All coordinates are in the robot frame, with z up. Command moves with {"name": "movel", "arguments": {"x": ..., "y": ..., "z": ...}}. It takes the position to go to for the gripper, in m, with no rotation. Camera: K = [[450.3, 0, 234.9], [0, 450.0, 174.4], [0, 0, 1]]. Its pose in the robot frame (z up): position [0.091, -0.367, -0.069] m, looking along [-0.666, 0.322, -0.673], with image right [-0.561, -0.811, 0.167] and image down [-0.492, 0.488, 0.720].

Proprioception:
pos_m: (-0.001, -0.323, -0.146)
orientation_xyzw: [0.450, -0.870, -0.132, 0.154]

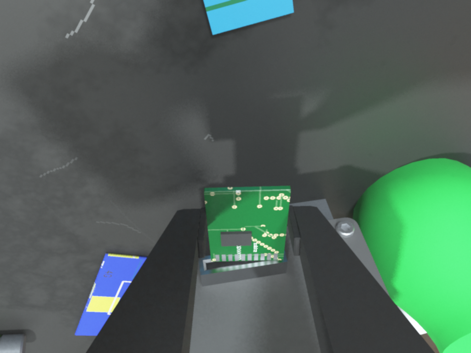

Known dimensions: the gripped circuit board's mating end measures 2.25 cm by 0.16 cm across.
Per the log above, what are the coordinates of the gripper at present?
(-0.001, -0.323, -0.146)
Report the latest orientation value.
[0.450, -0.870, -0.132, 0.154]
